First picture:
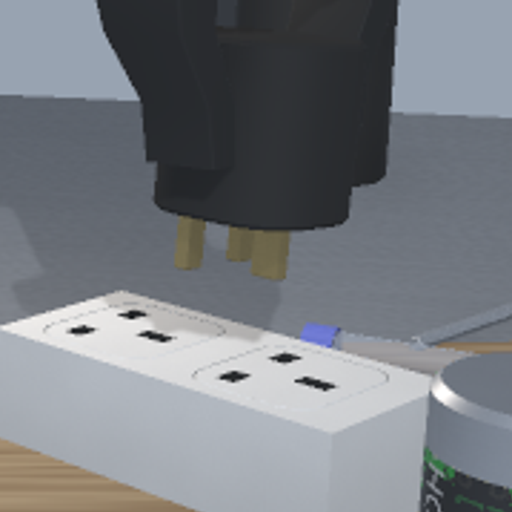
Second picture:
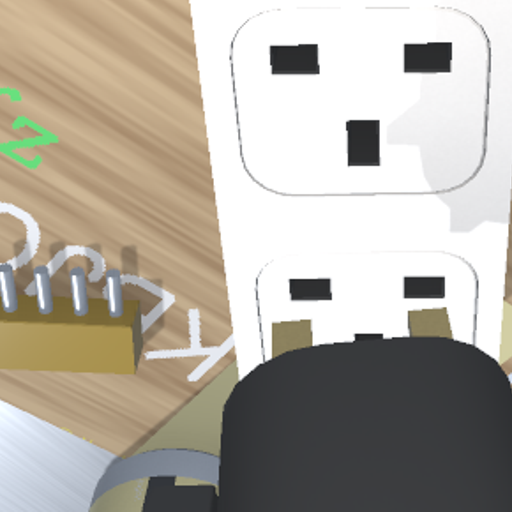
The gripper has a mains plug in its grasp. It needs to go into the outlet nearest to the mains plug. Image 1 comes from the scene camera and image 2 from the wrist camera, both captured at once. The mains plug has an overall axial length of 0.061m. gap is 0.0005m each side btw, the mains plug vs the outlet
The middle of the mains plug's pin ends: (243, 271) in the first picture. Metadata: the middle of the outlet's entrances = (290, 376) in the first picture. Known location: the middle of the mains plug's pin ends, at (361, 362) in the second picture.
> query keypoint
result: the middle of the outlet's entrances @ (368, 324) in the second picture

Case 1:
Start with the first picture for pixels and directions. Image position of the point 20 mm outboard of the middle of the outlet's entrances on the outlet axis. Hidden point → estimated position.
(295, 300)
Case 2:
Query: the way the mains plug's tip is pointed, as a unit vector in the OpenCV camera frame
[-0.06, 0.98, 0.18]
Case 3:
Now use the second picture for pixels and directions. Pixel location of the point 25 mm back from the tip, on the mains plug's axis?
(375, 492)
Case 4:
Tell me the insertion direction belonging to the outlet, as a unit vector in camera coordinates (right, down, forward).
[-0.03, -0.52, 0.85]
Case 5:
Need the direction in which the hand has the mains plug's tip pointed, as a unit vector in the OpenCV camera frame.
[-0.12, -0.51, 0.85]
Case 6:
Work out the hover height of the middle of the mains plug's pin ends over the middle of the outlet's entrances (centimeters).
2.44 cm
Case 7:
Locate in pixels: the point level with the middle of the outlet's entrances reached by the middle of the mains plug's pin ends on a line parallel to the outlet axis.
(362, 264)
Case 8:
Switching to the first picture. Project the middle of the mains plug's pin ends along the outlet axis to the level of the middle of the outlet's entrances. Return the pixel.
(238, 362)
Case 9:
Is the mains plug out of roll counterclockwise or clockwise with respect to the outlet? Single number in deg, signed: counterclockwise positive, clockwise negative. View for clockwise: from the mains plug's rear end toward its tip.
0
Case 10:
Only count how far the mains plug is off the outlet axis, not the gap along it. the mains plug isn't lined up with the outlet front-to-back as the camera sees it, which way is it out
back, away from the camera
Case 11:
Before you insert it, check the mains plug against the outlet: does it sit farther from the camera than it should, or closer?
Farther
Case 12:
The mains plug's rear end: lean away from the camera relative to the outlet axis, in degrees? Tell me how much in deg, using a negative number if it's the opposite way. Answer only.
5
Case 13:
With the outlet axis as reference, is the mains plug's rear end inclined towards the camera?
No
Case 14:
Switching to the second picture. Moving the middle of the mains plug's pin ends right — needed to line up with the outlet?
Yes
